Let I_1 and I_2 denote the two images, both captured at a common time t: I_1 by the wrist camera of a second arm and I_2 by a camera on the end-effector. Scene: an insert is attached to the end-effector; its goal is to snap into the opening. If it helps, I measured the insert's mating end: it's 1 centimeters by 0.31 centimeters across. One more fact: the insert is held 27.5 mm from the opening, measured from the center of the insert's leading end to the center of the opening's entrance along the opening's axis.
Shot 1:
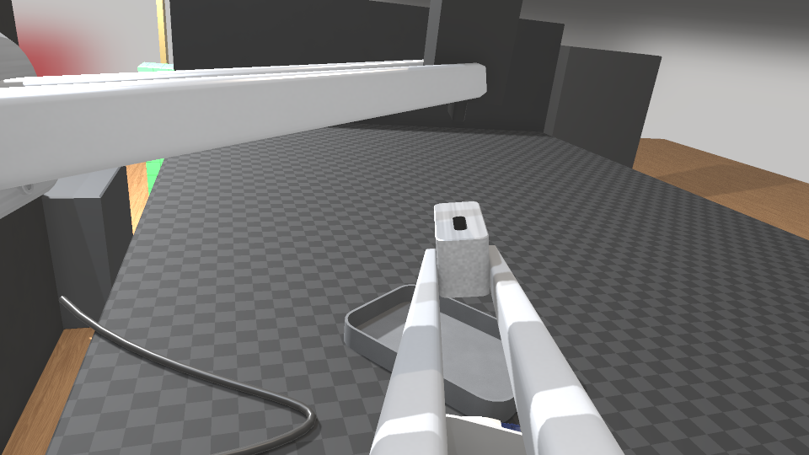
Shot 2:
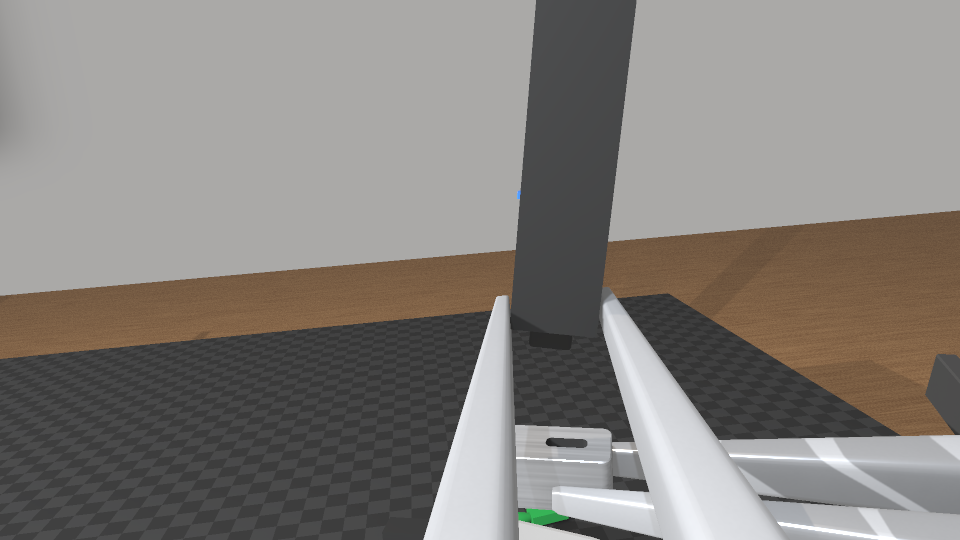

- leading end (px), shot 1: (455, 115)
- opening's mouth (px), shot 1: (459, 223)
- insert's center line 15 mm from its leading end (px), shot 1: (465, 53)
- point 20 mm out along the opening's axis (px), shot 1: (456, 147)
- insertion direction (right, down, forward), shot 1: [0.08, 0.93, 0.37]
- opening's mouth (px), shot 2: (566, 442)
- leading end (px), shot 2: (549, 346)
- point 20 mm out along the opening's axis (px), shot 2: (562, 374)
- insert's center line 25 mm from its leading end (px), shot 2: (560, 241)
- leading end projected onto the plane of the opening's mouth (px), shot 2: (556, 441)
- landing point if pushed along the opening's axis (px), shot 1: (460, 219)
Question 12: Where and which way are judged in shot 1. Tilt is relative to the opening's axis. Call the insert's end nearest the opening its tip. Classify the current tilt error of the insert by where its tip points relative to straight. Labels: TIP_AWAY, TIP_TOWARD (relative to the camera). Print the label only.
TIP_AWAY
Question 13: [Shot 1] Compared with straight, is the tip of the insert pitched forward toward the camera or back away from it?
The tip is pitched back away from the camera.
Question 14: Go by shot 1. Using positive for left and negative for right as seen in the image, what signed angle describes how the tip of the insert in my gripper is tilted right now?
11°
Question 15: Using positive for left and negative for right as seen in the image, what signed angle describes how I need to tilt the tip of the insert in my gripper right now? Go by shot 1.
-11°
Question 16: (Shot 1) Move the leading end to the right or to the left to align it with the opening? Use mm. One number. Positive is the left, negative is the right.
0.1
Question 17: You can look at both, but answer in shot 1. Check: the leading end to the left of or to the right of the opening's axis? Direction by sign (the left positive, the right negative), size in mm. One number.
-0.1
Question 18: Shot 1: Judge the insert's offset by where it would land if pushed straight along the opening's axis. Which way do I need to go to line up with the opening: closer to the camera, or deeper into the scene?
Closer to the camera.
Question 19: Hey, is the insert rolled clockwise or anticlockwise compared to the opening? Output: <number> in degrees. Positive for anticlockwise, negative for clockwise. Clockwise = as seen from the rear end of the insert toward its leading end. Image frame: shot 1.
6
